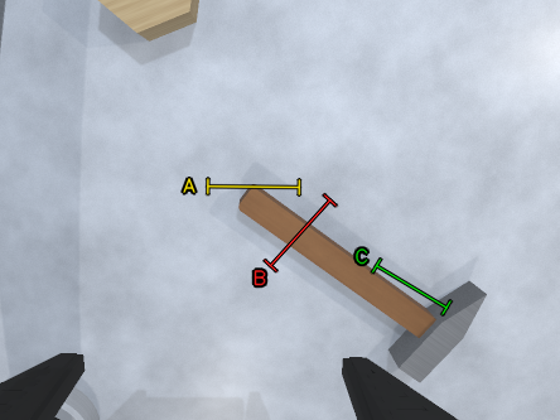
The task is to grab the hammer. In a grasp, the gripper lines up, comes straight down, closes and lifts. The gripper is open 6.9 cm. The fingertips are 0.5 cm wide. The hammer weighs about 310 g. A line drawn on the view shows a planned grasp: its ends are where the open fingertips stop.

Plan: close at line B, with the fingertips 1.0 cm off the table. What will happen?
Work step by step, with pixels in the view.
Open fingertips: (270, 265) and (330, 200)
Way in: clear.
The fingers overlap it by 0.7 cm from their tips.
Width at the pads: 2.0 cm
Once gripped, the pads press on it head-on.
Weight: about 310 g
Center of mass: (421, 326), 12.7 cm horizontally from the middle of where it's gripped
That's more twist than the pads can resist.
Answer: It swings in the fingers, since they grip too far from its center of mass.
